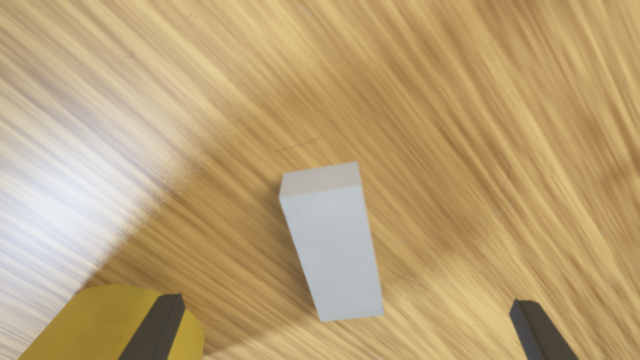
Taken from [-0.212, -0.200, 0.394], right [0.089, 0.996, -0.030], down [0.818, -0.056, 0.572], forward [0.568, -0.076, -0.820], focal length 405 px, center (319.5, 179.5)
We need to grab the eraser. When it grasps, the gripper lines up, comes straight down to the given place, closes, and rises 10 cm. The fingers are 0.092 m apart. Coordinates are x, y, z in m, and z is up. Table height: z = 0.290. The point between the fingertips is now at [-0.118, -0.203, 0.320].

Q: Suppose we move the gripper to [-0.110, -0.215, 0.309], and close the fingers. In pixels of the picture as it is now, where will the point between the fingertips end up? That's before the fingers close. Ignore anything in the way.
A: [309, 291]

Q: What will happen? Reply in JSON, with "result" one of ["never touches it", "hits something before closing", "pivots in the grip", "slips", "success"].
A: {"result": "never touches it"}

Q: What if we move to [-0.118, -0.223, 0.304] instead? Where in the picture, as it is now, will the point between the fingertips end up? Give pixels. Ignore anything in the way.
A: [282, 263]

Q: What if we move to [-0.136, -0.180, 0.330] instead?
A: [443, 285]
